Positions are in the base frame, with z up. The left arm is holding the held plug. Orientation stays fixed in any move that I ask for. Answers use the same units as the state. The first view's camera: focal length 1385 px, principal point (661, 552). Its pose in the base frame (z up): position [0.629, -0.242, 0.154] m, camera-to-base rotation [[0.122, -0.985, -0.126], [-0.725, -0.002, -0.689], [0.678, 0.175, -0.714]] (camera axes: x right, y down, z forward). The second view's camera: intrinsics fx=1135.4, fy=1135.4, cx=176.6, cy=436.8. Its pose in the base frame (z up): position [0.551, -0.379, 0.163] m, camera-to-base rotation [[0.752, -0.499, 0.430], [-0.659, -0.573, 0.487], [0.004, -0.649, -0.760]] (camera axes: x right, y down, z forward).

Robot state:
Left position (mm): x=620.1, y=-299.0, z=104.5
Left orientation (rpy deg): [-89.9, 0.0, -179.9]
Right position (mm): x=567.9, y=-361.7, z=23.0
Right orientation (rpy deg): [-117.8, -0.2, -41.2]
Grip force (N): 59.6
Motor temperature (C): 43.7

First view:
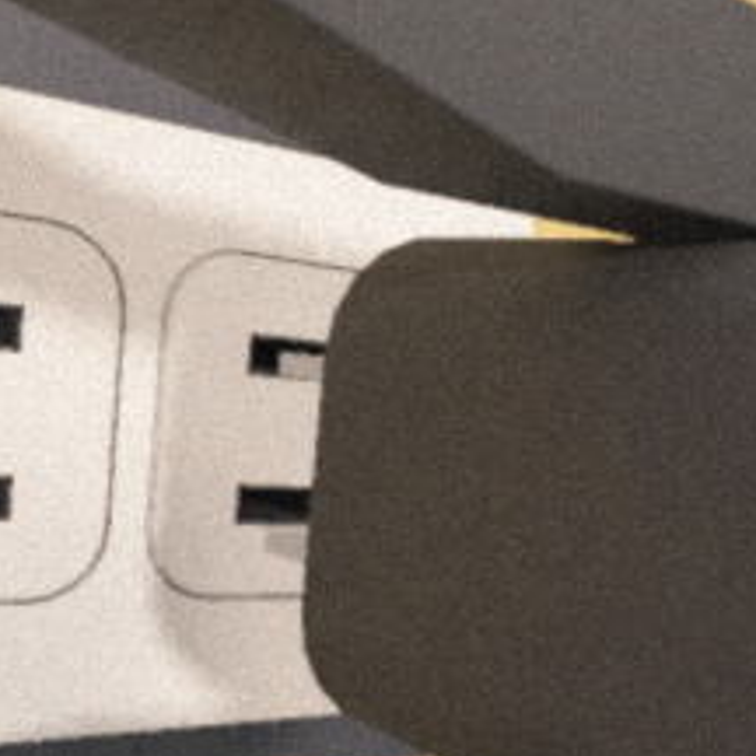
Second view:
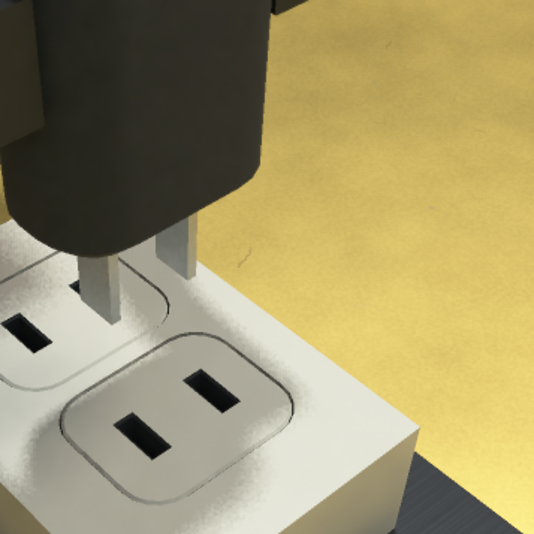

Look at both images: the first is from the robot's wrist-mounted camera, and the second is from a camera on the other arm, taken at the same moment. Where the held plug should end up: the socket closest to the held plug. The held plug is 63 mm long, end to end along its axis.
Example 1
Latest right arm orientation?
[-117.8, -0.2, -41.2]
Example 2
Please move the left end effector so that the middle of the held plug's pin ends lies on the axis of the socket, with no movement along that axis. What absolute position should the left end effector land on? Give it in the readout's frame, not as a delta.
x=620.2, y=-306.6, z=104.5
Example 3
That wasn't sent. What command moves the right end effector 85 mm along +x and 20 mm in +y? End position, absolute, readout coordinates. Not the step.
x=652.9, y=-341.7, z=23.0
